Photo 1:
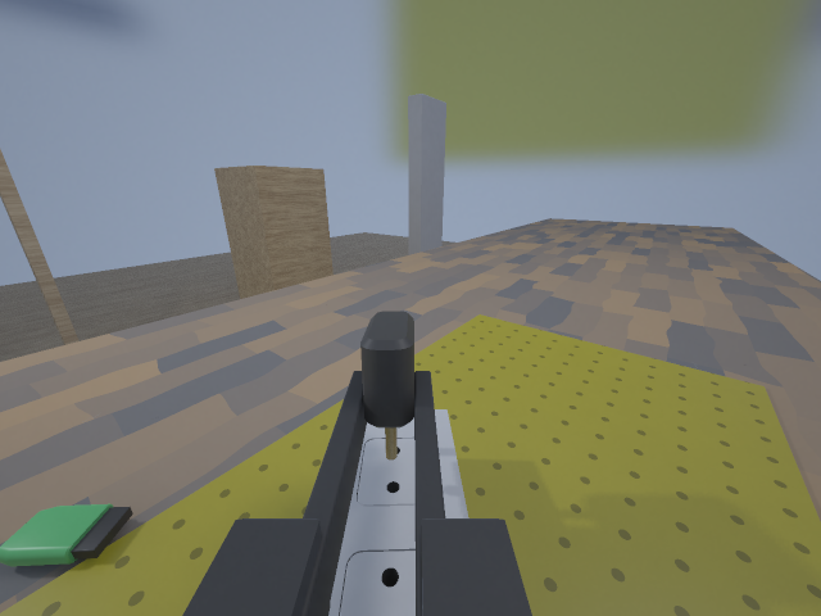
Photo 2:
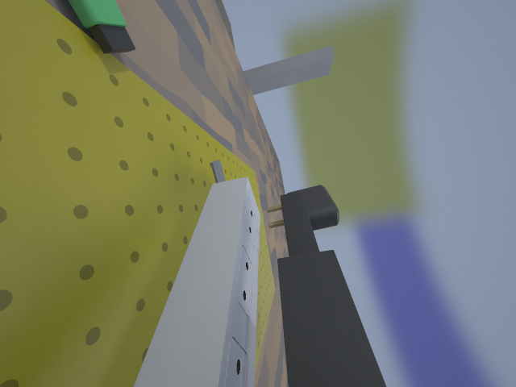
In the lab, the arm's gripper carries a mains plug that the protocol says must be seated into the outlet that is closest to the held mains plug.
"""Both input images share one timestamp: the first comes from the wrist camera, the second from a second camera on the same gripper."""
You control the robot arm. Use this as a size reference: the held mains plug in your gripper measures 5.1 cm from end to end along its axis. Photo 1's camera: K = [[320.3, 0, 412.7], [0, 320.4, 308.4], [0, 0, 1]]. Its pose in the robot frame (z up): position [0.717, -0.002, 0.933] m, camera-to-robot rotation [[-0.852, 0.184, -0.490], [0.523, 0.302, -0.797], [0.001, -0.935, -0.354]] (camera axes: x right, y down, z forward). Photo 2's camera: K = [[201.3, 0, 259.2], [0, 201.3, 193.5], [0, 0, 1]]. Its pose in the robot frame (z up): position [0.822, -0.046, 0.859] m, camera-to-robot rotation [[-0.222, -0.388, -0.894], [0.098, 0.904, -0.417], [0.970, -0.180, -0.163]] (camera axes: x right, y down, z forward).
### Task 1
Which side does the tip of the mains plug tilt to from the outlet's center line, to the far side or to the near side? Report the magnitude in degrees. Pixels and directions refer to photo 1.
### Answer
Near side, 5.2 deg

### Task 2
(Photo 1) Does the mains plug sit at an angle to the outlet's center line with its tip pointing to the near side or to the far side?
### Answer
Near side

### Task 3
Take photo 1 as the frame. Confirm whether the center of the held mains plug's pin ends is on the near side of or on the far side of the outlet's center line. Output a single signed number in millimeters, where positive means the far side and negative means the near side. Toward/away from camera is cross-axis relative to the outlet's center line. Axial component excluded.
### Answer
0.9
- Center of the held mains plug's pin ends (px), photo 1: (393,440)
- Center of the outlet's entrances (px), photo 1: (393,467)
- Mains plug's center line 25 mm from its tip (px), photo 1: (391,386)
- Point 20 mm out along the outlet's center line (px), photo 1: (392,430)
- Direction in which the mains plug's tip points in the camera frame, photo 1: [0.01, 0.96, 0.27]
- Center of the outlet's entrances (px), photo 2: (250,221)
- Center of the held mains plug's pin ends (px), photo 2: (267,217)
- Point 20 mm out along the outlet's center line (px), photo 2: (275,217)
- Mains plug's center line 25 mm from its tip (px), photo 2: (298,210)
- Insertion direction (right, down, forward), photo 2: [-0.97, 0.18, 0.16]
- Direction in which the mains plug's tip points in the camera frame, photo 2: [-0.97, 0.24, 0.09]
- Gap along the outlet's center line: 13.7 mm
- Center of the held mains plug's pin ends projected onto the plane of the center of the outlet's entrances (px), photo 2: (251,220)
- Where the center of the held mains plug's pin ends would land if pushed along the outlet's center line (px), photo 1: (393,465)

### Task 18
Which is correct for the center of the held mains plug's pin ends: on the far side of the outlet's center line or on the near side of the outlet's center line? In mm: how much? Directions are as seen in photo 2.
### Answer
Far side, 0.7 mm
